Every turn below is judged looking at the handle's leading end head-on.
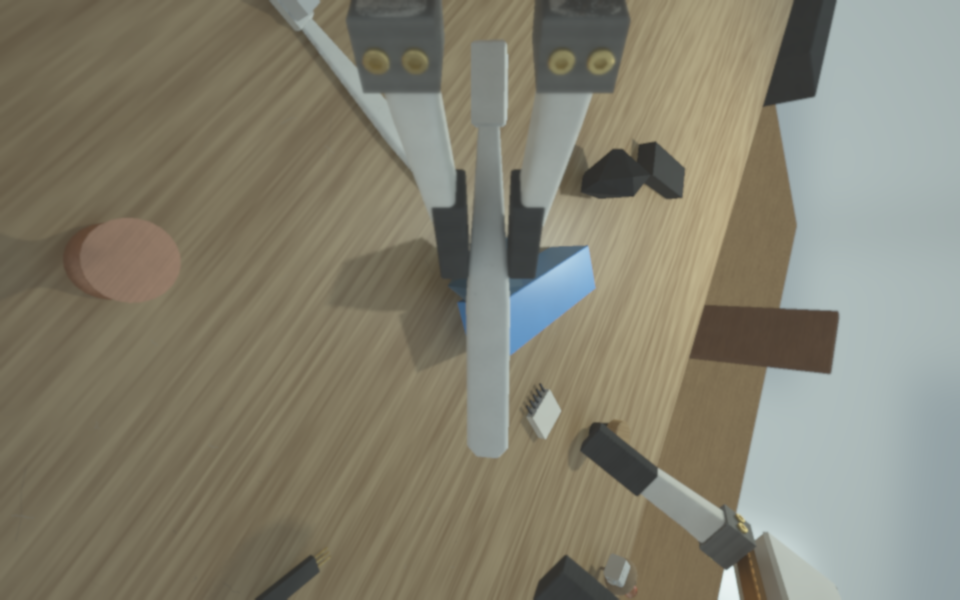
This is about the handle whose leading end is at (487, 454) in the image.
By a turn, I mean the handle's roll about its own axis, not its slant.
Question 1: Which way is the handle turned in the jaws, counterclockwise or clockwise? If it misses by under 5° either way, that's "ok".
counterclockwise

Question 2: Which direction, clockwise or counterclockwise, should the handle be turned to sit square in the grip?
clockwise
